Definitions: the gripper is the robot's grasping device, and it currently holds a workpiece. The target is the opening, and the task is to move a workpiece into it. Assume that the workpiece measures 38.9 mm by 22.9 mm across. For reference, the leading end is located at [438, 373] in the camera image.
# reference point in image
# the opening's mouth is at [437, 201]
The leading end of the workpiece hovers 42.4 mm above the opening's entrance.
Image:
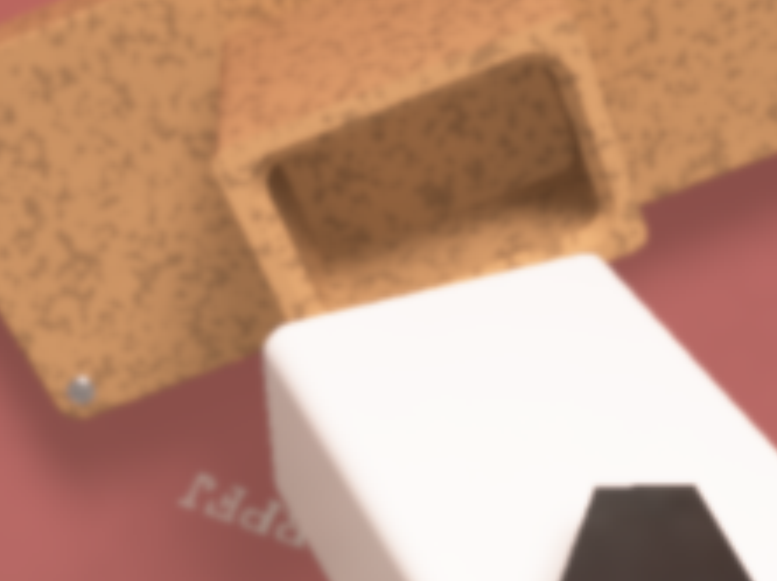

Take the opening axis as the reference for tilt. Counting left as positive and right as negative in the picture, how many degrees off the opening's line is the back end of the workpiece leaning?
-17°

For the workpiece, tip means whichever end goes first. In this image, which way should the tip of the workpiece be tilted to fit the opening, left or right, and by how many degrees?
Right, 17 degrees

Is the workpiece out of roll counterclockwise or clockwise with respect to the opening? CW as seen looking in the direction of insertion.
clockwise

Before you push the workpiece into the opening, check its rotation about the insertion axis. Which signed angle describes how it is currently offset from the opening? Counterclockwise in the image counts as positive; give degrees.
-19°

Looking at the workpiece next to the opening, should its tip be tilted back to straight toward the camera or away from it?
Its tip should be tilted back away from the camera.

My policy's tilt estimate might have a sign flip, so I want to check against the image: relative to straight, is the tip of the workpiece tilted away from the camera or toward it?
The tip is tilted toward the camera.

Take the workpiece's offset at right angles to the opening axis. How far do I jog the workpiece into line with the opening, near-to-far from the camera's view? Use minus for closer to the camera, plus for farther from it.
-2.3 mm

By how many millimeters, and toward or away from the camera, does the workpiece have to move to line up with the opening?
2.3 mm toward the camera.
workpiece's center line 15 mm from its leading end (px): [497, 454]
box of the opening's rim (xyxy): [256, 59, 608, 333]
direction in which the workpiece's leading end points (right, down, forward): [-0.45, -0.64, 0.62]
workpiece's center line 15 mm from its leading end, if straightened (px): [450, 441]
